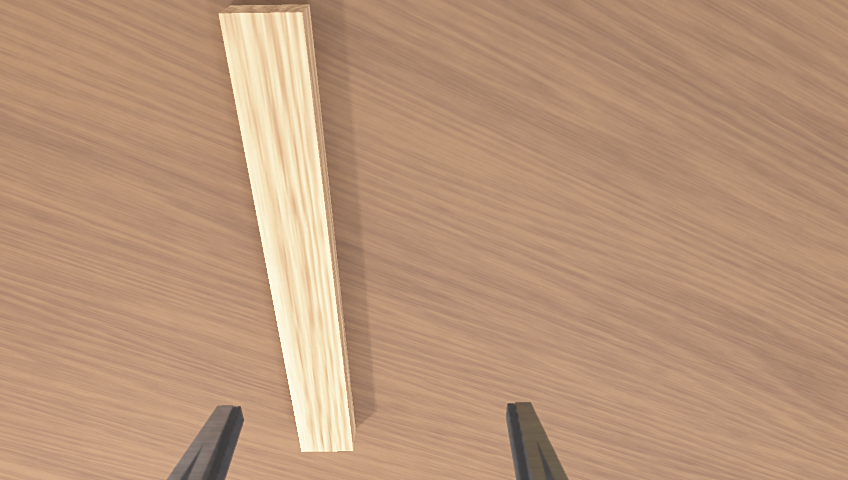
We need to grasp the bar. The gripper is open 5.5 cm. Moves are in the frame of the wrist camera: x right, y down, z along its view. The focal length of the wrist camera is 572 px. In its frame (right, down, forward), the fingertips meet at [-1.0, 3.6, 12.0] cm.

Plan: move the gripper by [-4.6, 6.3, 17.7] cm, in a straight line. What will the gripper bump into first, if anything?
Nothing

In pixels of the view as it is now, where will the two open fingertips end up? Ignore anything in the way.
[262, 430] and [368, 428]
